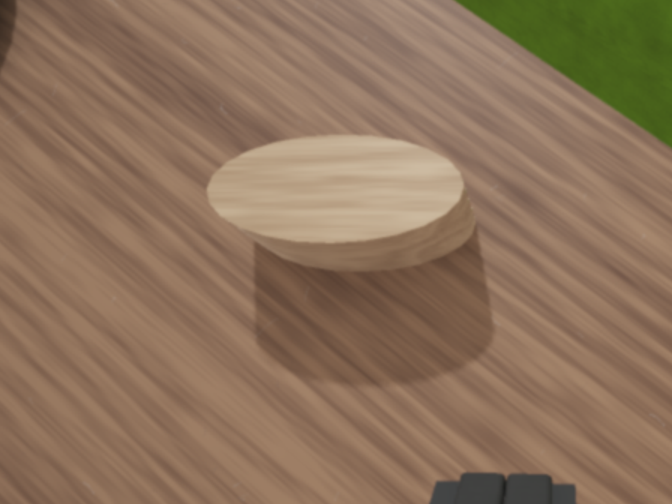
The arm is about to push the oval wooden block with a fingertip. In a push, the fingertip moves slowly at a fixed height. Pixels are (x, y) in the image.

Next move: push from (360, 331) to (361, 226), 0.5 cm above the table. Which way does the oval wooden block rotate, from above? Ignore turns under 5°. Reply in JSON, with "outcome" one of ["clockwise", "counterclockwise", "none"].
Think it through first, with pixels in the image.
In the image, it goes mostly up.
The center of mass is at (350, 206). Projected to the push's height, it's at (361, 219).
The push's line passes through the center of mass.
Pushing up, through the center of mass, slides it with almost no turn.
Answer: {"outcome": "none"}
